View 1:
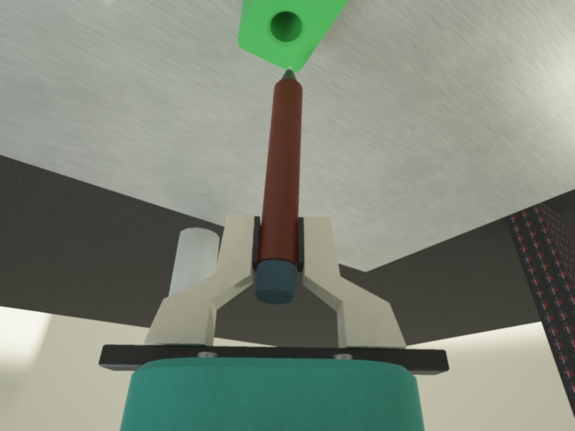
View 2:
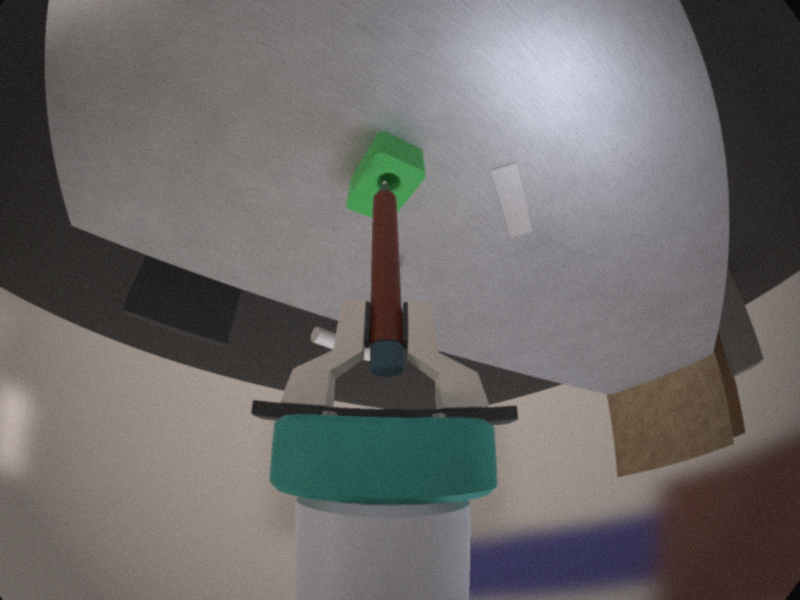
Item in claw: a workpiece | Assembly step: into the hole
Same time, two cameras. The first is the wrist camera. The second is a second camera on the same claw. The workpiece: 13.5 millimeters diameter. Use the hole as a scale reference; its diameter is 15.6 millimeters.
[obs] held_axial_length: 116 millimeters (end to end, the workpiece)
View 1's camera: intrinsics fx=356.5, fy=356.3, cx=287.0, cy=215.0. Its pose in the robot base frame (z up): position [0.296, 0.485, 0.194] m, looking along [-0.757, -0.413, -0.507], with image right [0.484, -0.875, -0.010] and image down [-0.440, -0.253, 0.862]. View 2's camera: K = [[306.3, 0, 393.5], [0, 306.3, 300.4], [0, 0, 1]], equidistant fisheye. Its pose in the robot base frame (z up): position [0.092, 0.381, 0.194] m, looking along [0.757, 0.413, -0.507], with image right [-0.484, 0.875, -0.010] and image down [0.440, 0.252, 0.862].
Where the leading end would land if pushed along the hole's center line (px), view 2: [385, 169]
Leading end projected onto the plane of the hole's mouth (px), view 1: [290, 50]
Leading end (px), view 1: [289, 67]
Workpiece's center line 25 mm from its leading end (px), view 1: [287, 102]
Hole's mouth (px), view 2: [388, 183]
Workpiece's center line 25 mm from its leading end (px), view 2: [384, 209]
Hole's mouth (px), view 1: [286, 29]
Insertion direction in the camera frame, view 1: [0.01, -0.86, 0.51]
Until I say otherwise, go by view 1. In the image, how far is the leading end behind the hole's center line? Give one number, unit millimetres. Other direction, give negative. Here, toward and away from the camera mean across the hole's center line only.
11.3
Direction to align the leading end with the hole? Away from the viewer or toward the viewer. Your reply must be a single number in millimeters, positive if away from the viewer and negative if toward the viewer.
-11.3
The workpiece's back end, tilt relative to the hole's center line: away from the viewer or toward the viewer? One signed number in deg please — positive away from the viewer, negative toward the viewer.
0
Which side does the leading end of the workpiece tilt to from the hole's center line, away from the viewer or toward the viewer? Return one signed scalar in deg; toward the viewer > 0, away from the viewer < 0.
0
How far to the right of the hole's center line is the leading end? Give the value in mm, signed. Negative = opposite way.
2.0
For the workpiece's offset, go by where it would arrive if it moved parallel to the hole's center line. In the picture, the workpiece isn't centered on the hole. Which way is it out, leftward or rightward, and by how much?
Rightward, 2.0 mm
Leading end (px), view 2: [384, 181]
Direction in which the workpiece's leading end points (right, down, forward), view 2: [-0.03, -0.86, 0.51]
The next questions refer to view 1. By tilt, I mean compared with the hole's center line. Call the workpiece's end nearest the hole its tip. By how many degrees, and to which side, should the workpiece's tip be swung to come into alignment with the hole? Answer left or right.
2 degrees, left
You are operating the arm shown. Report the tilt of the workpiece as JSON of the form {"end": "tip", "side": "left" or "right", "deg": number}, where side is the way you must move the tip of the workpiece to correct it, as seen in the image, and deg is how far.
{"end": "tip", "side": "left", "deg": 2}
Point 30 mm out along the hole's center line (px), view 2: [387, 213]
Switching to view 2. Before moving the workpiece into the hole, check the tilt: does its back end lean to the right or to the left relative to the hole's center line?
Right
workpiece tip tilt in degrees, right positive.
-2
